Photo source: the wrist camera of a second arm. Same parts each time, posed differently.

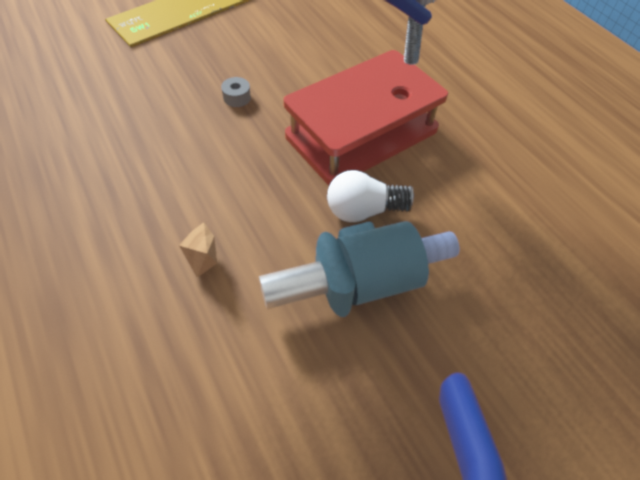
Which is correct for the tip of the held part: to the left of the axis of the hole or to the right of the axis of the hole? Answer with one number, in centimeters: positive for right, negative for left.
0.2
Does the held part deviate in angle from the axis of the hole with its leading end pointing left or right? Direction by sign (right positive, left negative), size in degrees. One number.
5
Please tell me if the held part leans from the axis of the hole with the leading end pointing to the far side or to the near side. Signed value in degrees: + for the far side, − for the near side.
-4

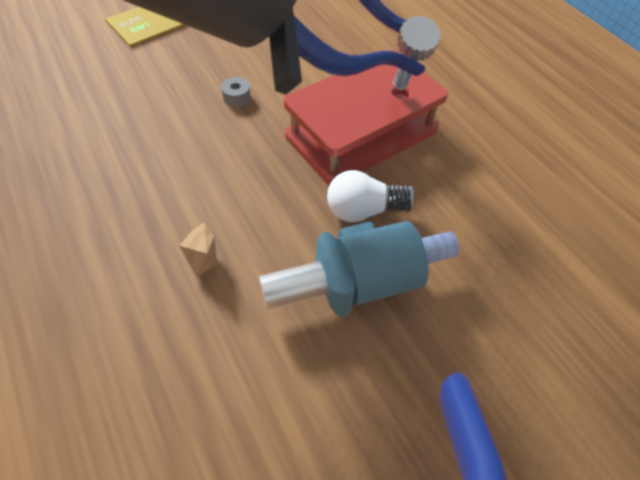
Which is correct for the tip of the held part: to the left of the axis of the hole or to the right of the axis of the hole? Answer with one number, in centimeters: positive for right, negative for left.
-0.2
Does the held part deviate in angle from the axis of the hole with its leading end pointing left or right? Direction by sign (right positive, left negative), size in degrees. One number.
-7
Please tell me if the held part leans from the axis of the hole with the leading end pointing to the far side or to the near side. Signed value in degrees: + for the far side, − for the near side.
18

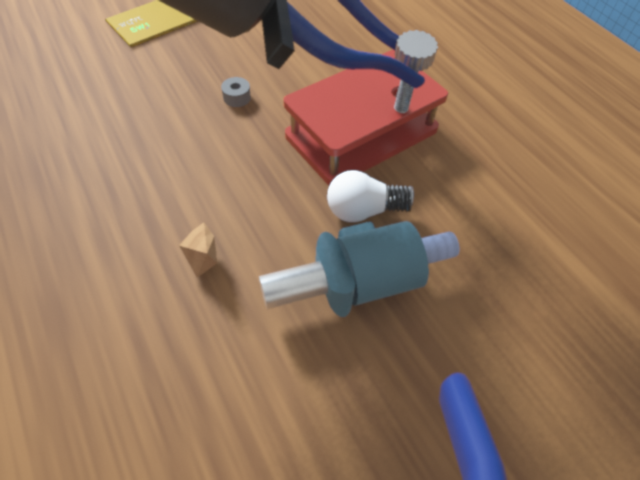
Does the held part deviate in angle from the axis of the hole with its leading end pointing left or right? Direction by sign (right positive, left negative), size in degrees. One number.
-2
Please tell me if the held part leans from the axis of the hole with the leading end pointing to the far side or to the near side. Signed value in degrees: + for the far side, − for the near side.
5

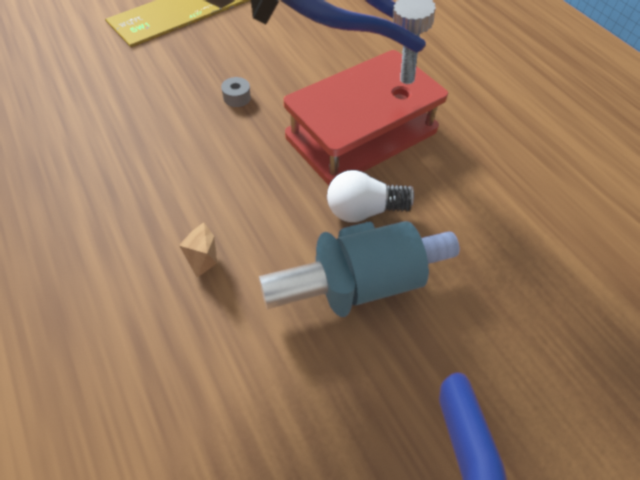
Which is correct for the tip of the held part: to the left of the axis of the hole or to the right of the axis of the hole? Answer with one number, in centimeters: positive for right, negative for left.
0.2
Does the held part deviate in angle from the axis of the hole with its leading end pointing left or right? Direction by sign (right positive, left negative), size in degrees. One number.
5
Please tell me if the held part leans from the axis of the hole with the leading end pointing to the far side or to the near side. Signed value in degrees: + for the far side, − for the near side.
3

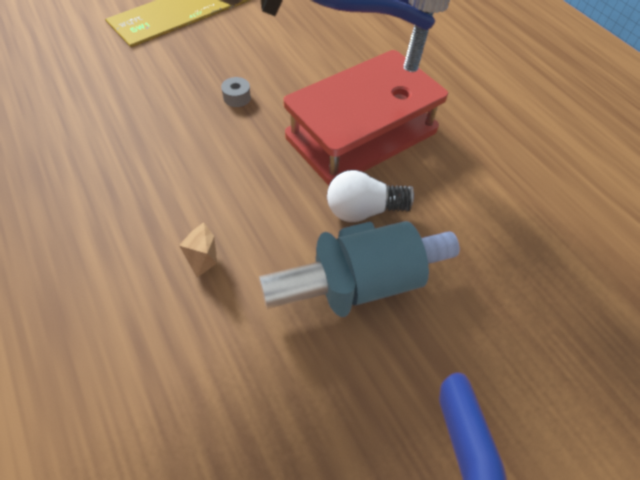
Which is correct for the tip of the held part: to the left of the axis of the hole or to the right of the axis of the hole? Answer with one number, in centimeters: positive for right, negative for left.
0.2
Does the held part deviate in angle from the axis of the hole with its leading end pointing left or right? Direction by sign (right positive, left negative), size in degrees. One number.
-3
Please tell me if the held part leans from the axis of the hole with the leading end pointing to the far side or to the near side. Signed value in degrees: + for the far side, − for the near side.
-9

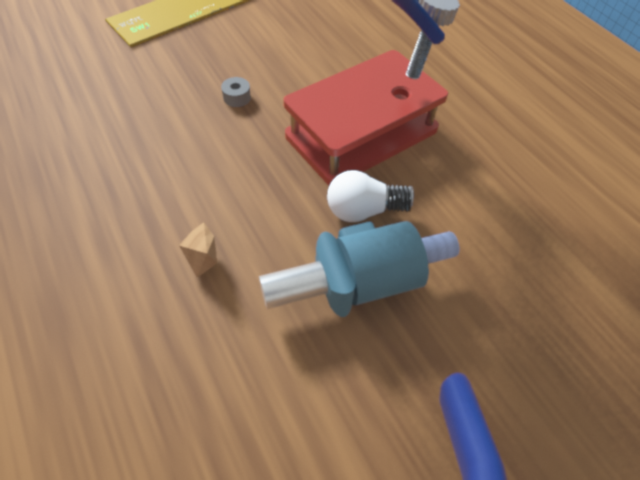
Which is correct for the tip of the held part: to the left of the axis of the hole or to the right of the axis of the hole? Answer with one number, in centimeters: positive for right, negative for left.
0.4
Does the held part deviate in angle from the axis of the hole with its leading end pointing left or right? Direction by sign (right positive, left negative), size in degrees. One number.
-7
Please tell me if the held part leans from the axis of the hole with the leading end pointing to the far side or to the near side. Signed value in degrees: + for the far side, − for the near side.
-6

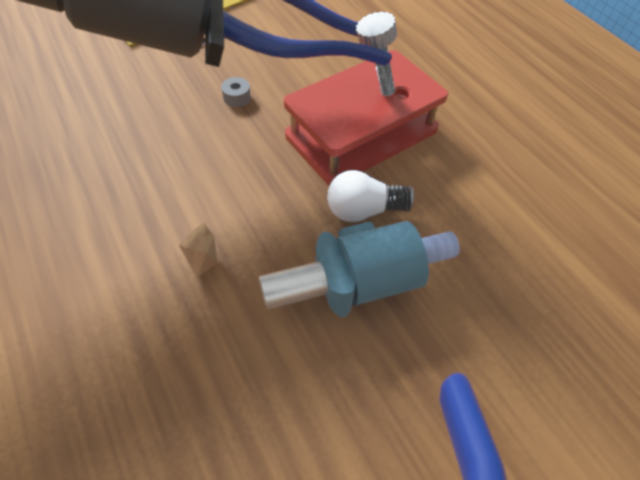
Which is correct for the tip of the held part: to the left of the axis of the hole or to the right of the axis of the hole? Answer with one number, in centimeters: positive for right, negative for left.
-0.7
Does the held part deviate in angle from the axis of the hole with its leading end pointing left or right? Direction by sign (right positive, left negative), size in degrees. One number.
16

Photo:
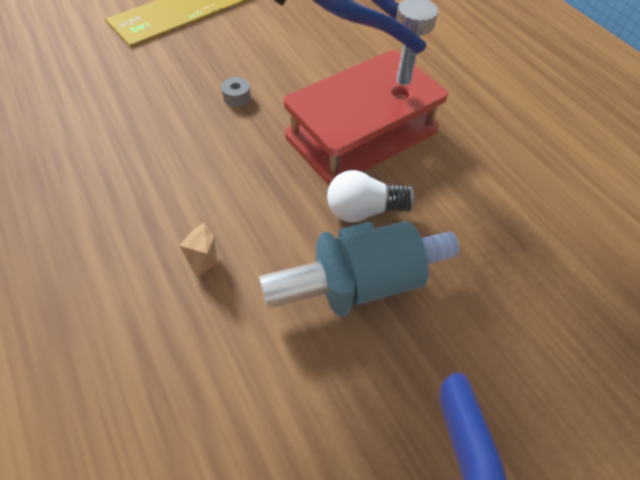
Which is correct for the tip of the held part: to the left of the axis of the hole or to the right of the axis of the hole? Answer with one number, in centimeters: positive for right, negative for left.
0.0
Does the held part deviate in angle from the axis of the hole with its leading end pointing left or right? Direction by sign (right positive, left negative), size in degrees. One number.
0
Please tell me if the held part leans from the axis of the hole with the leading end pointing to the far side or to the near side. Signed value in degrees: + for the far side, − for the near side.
0
